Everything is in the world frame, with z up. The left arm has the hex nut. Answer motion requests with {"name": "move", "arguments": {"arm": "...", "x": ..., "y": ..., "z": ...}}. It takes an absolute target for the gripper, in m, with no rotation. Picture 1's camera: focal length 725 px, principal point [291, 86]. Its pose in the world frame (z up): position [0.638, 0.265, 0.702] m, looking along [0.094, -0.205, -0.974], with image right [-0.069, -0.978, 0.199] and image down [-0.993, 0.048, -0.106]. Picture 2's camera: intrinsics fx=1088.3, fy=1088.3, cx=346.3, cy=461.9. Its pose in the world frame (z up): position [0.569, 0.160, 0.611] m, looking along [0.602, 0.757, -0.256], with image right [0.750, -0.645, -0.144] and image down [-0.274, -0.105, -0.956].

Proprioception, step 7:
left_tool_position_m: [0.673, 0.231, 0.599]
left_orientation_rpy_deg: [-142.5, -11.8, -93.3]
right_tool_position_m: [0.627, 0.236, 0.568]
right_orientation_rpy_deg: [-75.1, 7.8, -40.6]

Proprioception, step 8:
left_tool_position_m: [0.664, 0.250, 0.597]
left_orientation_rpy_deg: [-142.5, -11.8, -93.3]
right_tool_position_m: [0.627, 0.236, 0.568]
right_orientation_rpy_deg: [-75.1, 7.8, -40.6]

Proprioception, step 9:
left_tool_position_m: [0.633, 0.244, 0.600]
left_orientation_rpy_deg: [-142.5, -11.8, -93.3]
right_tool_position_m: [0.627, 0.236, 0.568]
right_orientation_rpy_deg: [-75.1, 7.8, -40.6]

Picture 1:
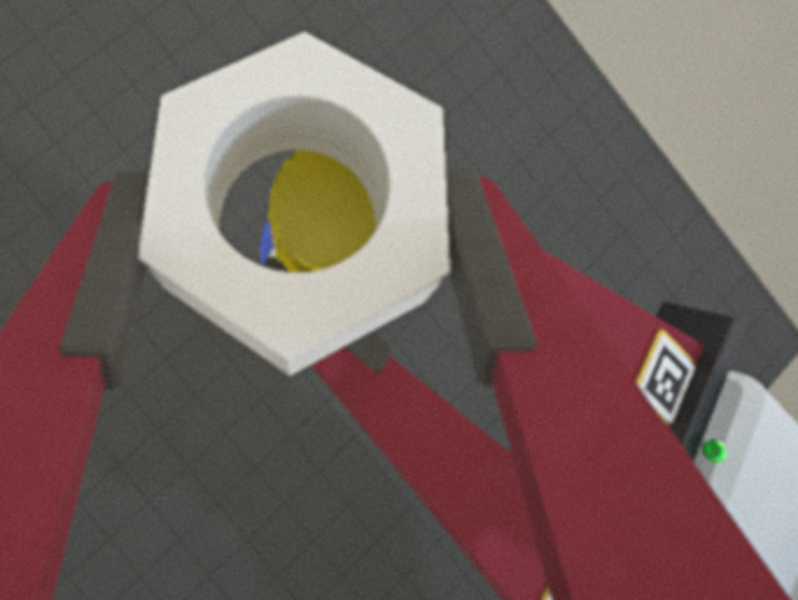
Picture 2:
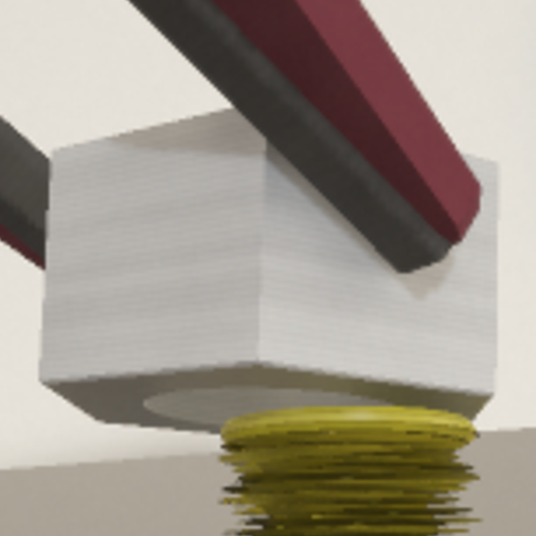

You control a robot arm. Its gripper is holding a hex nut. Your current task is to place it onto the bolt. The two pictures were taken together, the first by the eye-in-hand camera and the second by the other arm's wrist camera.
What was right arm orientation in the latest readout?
[-75.1, 7.8, -40.6]
